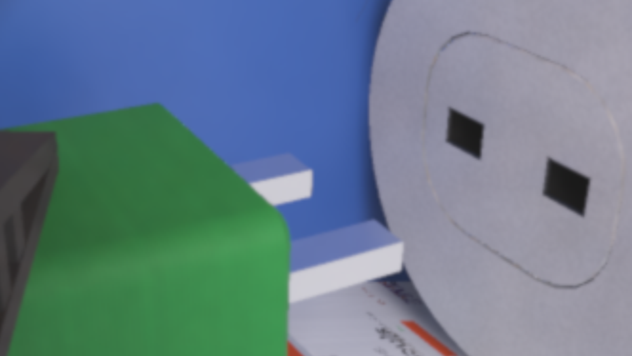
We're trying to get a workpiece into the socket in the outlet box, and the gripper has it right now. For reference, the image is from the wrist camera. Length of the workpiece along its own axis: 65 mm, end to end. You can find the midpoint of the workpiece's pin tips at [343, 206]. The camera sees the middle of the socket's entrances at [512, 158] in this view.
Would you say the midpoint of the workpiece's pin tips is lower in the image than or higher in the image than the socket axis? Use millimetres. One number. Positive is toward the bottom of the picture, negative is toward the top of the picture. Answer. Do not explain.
-0.5
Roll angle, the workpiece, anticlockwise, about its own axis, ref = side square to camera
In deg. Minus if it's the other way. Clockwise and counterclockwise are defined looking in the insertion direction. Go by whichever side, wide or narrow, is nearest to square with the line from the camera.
-32
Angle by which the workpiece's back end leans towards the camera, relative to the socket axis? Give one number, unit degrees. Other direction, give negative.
-3
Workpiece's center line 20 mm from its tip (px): [204, 240]
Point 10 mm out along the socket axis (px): [463, 174]
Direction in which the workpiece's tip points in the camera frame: [0.90, -0.14, 0.41]
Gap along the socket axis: 30.5 mm
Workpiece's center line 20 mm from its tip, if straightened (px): [208, 244]
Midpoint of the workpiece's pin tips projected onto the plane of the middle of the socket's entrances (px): [511, 155]
